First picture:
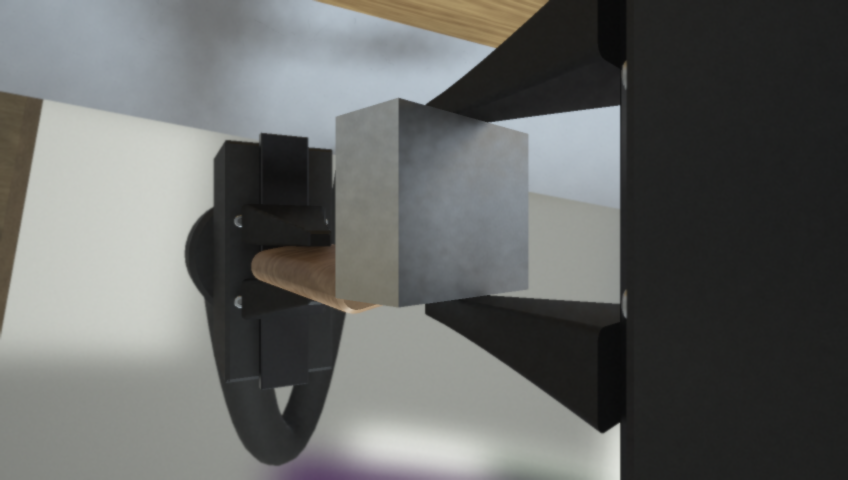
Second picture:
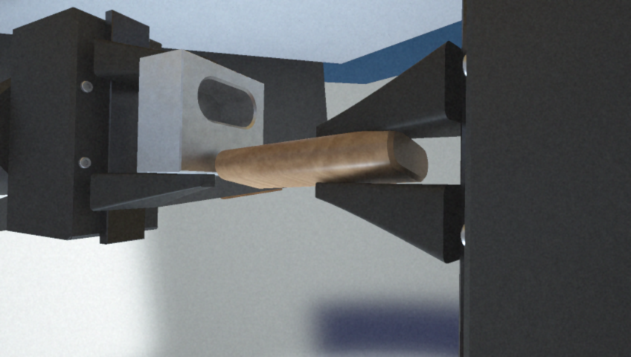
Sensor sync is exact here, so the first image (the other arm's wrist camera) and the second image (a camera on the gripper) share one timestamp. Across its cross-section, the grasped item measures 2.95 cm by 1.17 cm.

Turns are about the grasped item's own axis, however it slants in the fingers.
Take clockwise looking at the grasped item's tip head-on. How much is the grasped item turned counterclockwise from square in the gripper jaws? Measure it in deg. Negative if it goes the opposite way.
11

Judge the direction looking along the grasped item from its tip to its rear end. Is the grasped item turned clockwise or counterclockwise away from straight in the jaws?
counterclockwise

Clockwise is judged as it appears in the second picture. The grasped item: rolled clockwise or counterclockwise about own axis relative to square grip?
clockwise
